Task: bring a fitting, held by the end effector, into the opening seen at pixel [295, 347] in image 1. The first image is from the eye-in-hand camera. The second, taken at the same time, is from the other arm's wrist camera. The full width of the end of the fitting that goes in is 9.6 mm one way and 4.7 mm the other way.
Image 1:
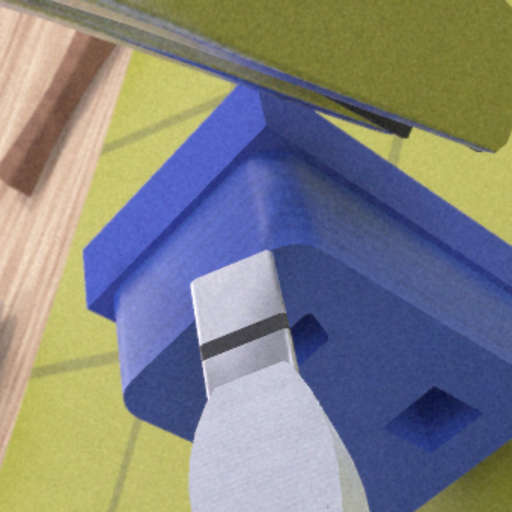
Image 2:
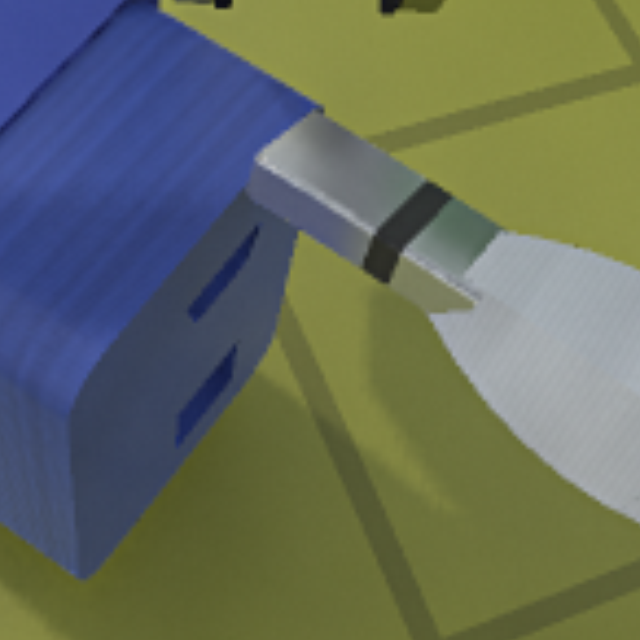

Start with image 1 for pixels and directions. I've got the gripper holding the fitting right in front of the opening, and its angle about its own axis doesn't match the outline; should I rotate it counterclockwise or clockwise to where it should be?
Rotate it 26° counterclockwise.

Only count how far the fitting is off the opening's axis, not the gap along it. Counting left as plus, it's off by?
4.7 mm

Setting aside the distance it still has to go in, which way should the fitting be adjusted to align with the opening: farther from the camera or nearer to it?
Farther

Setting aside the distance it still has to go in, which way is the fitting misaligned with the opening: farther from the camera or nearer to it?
Nearer

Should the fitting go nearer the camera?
No
